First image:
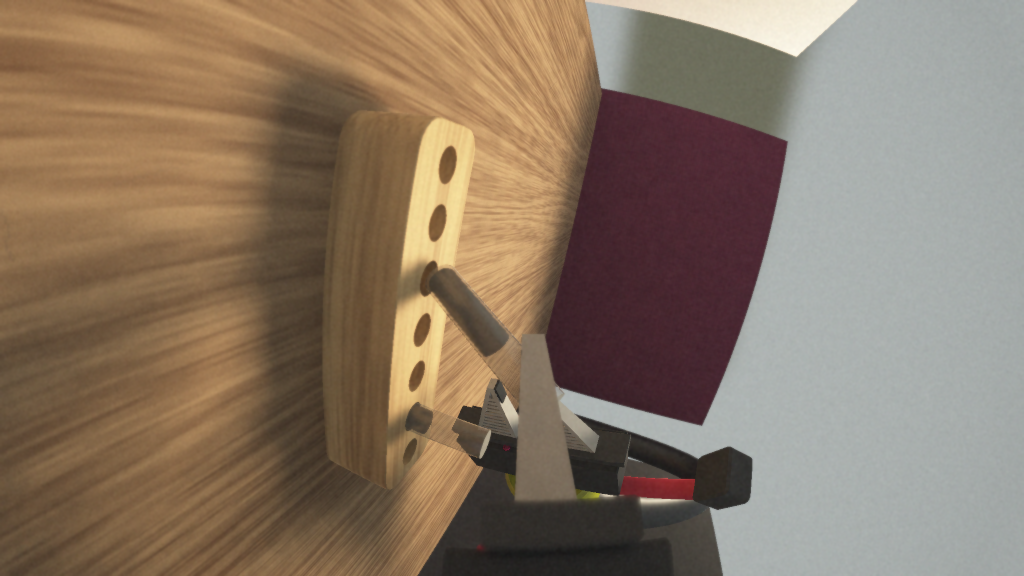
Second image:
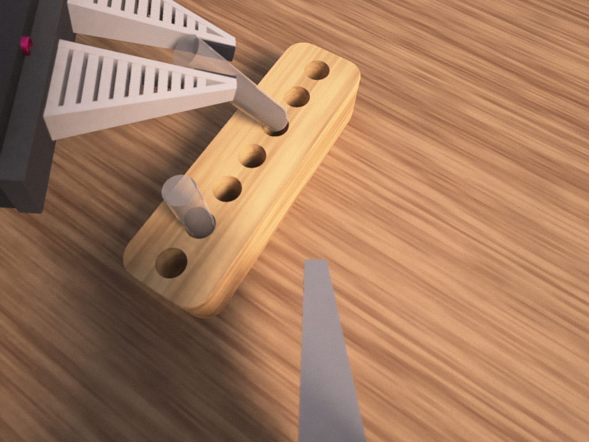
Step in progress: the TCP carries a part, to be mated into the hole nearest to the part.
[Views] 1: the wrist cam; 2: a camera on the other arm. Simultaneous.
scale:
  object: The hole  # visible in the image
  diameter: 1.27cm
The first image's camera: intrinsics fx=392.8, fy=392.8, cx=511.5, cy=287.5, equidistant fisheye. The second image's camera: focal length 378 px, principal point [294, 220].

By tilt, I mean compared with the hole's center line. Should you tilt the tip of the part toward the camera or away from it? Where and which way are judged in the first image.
toward
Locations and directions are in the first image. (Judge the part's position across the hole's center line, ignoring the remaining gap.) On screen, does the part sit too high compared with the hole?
Yes
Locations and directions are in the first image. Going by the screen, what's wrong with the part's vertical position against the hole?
It's high
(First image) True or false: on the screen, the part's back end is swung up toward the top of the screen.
False
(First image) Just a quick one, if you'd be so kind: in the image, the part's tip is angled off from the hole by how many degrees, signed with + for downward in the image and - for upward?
-29.0°
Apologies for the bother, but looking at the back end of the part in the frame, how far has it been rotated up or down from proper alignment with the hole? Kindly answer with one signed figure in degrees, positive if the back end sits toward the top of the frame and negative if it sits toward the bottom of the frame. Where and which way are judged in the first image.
-29.0°
